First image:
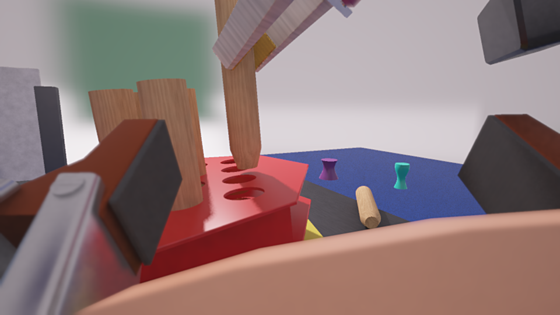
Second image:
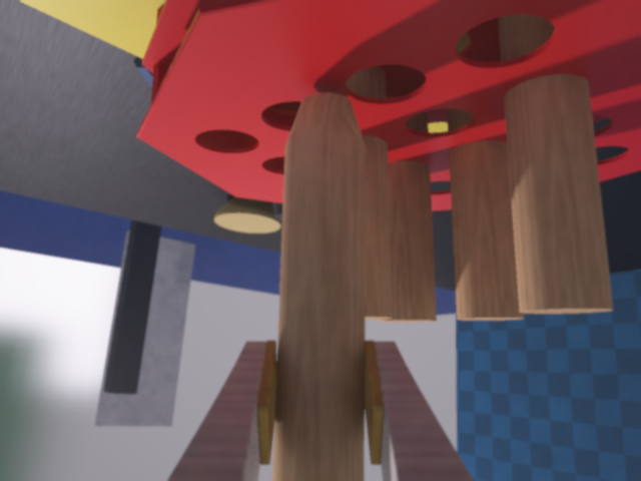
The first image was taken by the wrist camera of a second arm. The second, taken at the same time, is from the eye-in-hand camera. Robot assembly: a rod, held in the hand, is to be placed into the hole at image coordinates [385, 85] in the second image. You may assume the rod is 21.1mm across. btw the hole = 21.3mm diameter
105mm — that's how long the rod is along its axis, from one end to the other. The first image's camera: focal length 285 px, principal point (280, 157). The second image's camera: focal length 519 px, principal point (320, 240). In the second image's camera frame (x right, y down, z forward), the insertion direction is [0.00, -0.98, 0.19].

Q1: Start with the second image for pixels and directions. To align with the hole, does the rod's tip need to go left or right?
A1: Right

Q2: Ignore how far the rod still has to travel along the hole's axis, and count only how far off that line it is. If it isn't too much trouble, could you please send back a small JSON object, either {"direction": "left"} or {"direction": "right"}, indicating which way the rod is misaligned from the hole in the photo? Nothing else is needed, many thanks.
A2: {"direction": "left"}

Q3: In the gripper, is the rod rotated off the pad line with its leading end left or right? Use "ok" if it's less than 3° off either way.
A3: ok

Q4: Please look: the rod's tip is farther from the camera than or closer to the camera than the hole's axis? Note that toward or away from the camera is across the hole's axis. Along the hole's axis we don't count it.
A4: Farther

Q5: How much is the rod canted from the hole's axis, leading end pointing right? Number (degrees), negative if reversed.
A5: 1
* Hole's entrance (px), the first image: (239, 178)
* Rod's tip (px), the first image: (247, 167)
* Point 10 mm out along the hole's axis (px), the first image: (237, 163)
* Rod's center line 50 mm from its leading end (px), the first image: (240, 90)
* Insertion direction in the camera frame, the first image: [0.09, 0.98, 0.19]
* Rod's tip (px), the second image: (326, 104)
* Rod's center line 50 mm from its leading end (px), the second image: (322, 291)
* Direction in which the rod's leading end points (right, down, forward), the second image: [0.02, -0.98, 0.20]
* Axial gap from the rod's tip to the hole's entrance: 3.7 mm
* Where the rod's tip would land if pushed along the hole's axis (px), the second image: (326, 91)
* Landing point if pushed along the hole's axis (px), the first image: (248, 172)
